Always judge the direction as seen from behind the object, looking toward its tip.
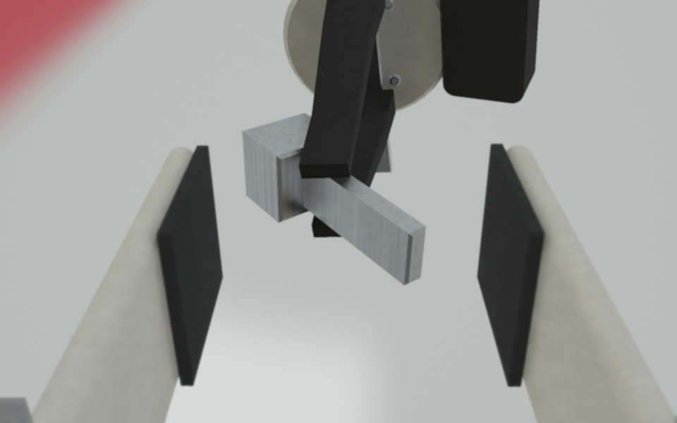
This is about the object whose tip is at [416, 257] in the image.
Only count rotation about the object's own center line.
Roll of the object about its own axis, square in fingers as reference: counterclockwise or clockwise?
counterclockwise
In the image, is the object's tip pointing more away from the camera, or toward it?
toward
